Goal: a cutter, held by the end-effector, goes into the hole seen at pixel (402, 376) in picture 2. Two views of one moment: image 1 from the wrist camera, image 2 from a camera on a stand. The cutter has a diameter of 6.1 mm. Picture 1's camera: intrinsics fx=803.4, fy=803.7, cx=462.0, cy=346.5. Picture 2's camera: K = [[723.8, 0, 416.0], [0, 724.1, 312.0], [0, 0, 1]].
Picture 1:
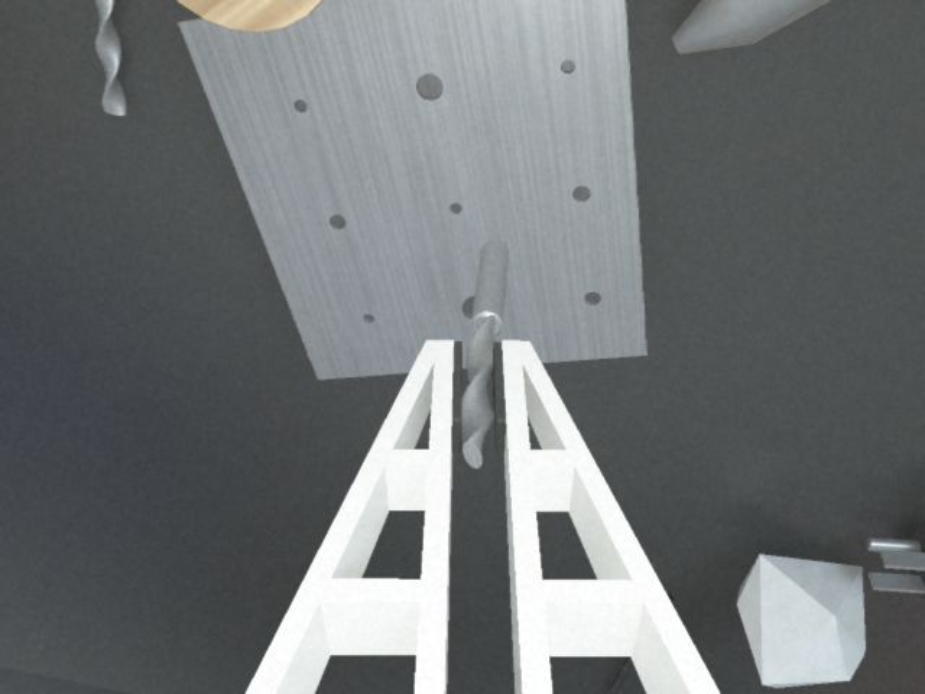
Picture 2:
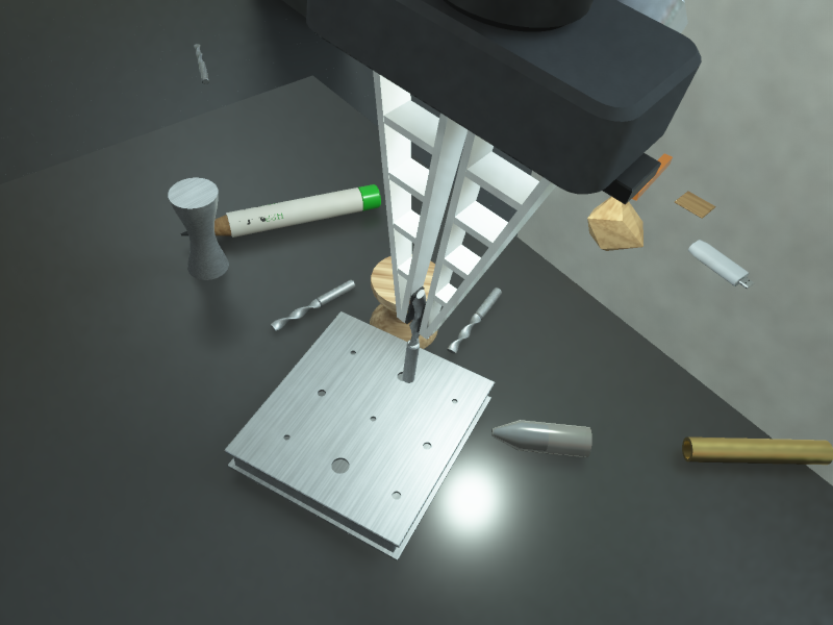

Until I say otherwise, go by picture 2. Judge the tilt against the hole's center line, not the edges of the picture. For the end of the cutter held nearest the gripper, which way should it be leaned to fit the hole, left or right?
left

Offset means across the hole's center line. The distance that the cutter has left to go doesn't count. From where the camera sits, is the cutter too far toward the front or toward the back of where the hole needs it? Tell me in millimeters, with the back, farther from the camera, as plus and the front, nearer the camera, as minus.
-28.1 mm

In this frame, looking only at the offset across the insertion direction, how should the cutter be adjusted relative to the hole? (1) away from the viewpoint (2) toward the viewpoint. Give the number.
1

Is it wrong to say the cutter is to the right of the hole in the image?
No
